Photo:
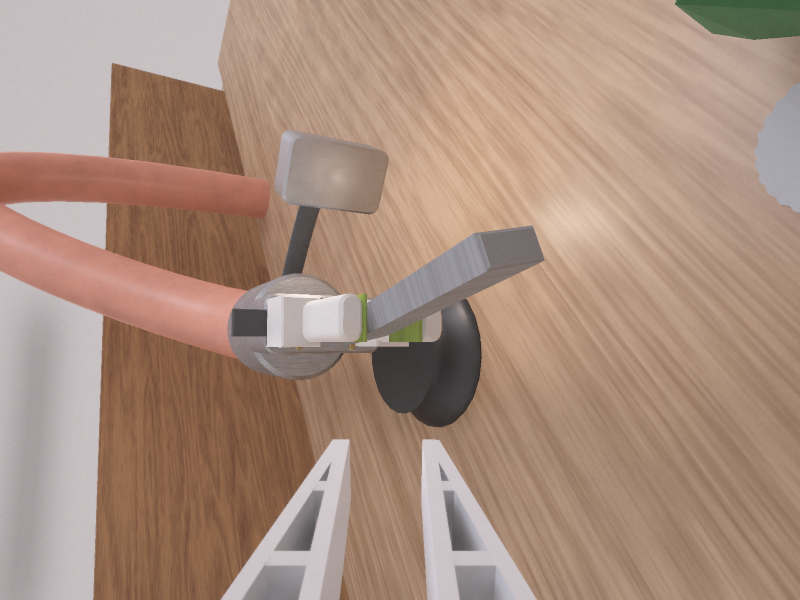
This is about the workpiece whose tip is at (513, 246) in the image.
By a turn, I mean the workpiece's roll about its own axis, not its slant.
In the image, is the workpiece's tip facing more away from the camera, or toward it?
toward
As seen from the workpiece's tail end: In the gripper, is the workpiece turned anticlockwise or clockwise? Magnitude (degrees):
clockwise, 12°
